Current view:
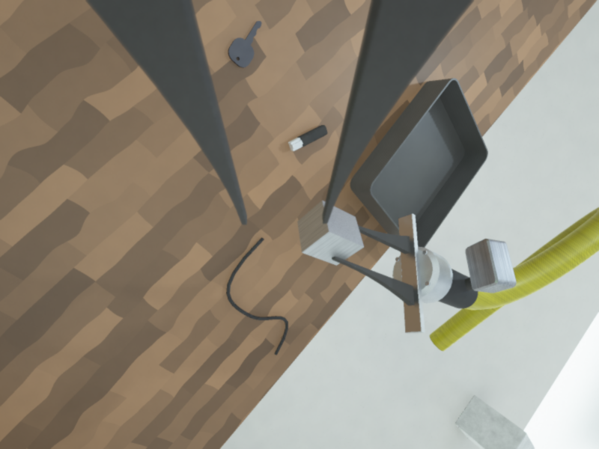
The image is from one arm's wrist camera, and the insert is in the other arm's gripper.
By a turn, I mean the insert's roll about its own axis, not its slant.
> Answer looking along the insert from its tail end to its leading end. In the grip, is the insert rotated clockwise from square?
yes

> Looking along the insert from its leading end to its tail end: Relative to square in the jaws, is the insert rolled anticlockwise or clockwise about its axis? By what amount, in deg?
anticlockwise, 17°

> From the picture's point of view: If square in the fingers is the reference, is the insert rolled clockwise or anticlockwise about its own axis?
anticlockwise

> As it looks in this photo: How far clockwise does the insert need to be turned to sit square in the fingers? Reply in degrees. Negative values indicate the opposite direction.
+17
